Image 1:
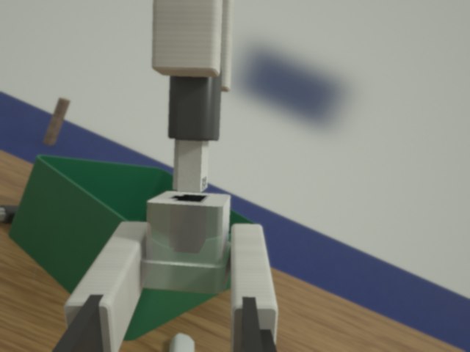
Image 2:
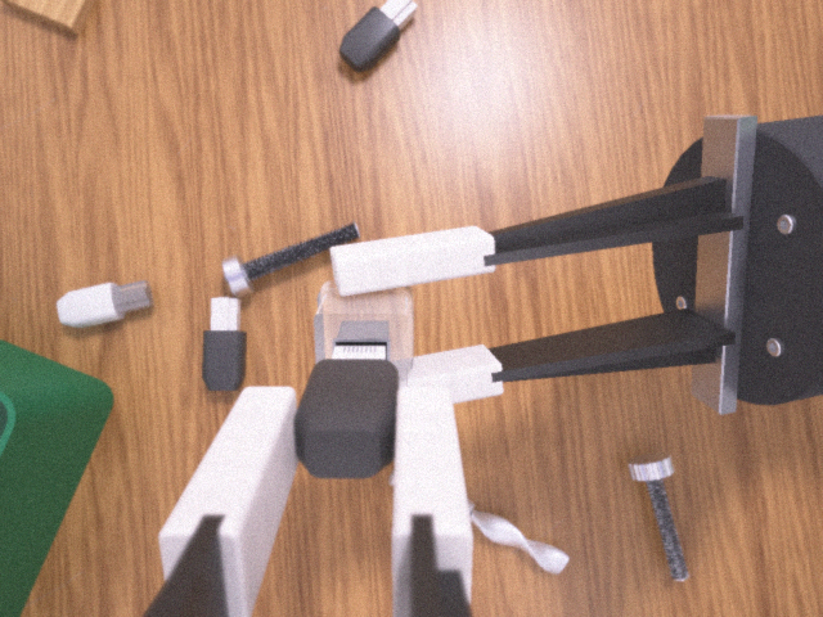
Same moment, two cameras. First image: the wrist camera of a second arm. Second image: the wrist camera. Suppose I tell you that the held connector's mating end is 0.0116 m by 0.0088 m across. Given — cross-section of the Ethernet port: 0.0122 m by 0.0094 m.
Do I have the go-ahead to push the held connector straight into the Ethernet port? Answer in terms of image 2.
Yes. It's lined up and straight, so guide it straight in.
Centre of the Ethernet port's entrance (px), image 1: [192, 198]
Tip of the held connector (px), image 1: [192, 189]
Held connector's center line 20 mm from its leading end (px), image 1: [195, 123]
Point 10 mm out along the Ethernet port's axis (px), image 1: [193, 165]
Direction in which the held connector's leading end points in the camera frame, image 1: [-0.05, 0.99, 0.09]
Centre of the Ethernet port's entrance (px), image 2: [361, 355]
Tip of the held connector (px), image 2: [360, 359]
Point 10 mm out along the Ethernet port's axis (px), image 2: [358, 373]
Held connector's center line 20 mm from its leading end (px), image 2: [353, 397]
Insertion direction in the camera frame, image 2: [0.00, -0.30, 0.95]
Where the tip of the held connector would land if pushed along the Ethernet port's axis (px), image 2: [361, 355]
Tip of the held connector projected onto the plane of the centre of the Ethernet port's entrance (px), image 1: [192, 198]
